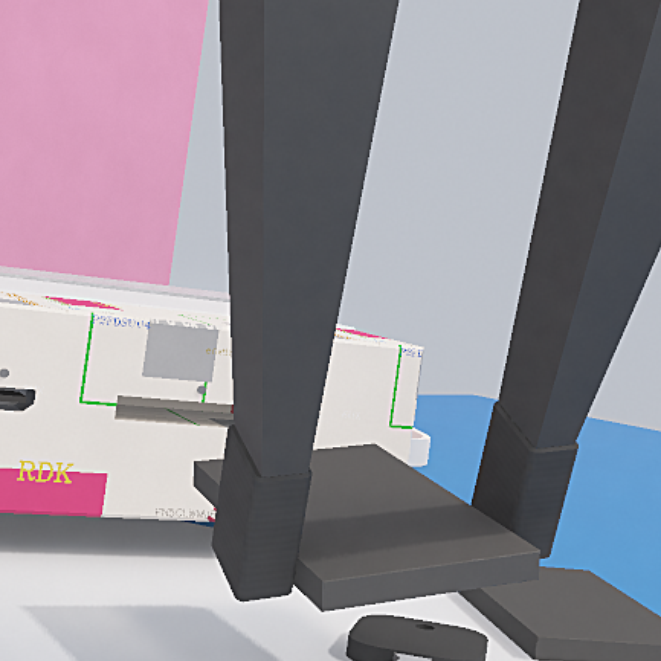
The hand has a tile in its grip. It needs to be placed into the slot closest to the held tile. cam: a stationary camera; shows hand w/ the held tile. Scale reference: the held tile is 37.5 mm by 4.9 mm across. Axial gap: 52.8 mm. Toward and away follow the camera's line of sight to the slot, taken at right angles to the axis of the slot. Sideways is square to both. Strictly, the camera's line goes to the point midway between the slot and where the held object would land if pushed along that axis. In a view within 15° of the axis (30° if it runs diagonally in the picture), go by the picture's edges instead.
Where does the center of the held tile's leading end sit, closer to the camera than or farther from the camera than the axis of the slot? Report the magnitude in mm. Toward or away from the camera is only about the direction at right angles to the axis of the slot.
farther, 1.6 mm

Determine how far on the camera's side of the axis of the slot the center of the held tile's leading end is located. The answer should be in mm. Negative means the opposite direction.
-1.6

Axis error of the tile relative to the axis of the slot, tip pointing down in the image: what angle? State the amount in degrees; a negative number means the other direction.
-5

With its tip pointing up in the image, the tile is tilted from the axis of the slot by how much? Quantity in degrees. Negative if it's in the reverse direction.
5

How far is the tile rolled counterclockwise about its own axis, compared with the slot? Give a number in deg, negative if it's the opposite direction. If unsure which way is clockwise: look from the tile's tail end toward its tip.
9

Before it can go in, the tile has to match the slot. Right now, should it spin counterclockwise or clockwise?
clockwise

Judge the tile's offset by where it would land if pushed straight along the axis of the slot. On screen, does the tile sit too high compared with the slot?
No

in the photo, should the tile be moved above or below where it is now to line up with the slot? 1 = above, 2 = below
1
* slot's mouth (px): (197, 413)
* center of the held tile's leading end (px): (286, 464)
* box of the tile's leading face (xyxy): [193, 443, 374, 486]
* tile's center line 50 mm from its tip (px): (391, 546)
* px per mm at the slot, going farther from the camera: 4.1
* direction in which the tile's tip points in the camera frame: [-0.44, -0.14, 0.89]
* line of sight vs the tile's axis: 26°
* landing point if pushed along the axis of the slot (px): (201, 421)
